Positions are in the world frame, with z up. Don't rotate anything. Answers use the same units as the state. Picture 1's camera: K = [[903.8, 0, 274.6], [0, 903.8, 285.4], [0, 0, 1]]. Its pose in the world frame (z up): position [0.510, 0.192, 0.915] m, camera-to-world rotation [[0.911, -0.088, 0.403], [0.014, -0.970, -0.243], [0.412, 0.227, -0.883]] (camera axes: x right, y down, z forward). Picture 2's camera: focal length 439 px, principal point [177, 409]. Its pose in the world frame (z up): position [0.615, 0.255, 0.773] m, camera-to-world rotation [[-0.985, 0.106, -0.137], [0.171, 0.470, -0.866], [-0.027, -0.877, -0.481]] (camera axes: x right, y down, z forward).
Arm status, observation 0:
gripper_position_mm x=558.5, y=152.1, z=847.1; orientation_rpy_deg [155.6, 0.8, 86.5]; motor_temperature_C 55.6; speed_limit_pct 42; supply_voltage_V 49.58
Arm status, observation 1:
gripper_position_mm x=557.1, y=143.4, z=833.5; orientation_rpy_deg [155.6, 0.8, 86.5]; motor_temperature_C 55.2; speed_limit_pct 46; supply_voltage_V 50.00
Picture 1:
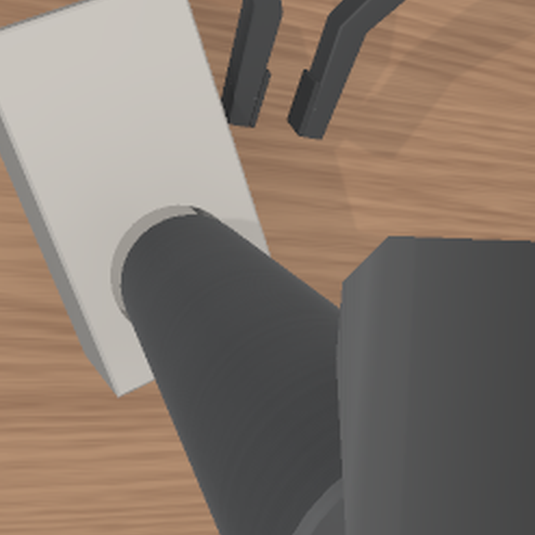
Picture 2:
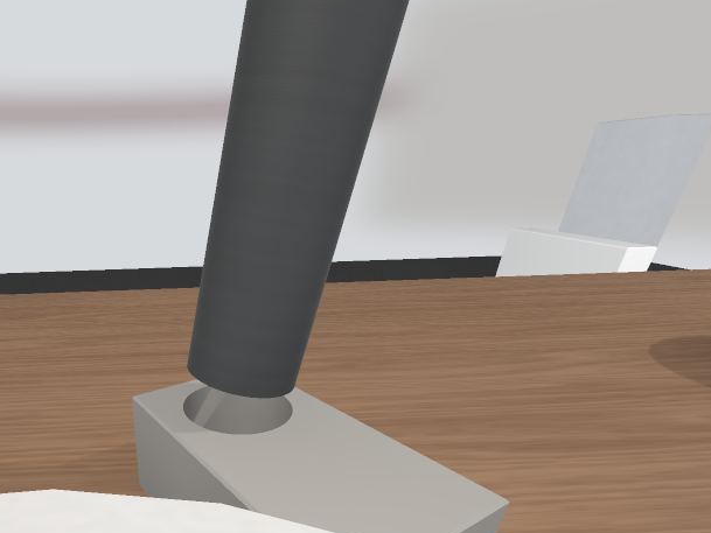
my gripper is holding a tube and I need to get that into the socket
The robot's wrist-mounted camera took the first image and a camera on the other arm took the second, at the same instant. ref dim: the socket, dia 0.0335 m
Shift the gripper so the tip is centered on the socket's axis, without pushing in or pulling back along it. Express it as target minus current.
x=0.6, y=-0.1, z=0.0
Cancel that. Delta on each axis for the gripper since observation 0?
x=-1.4, y=-8.7, z=-13.6
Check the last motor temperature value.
55.2 C
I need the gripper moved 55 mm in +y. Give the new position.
x=557.1, y=198.4, z=833.5
